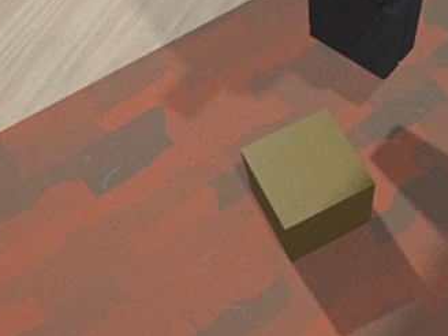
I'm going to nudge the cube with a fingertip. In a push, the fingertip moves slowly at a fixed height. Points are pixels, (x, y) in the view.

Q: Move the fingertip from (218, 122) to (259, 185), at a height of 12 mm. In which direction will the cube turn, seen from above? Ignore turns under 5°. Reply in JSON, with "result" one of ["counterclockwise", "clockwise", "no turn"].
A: {"result": "counterclockwise"}
